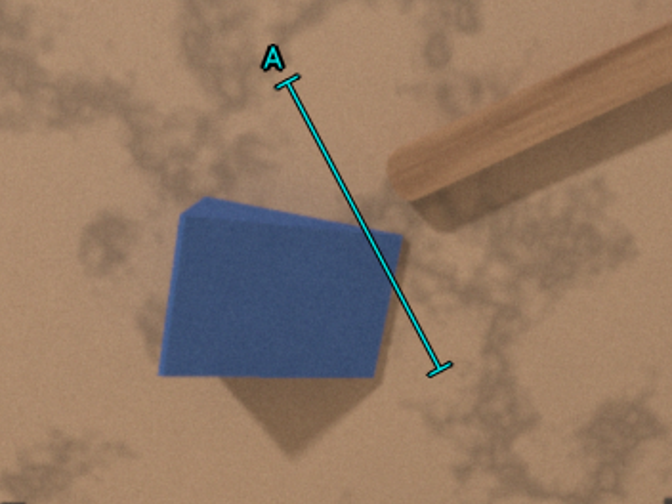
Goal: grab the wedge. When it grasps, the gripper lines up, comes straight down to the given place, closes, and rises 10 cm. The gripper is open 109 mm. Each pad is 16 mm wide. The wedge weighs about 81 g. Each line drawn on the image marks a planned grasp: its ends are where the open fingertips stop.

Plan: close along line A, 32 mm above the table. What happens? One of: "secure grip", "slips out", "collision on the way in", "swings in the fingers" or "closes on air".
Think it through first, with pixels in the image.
Open fingertips: (287, 81) and (439, 369)
Way in: clear.
Between the pads: nothing. They close 20 mm short of it.
Answer: closes on air
